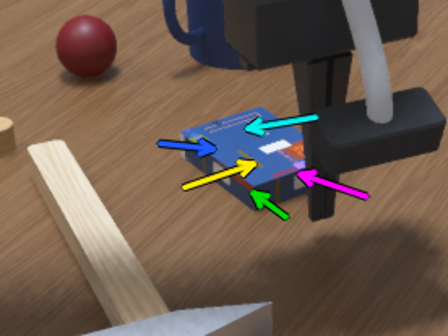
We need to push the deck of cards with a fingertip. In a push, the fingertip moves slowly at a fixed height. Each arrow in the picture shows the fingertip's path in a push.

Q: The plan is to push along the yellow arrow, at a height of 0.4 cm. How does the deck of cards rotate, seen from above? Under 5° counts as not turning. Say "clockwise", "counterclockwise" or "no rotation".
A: no rotation
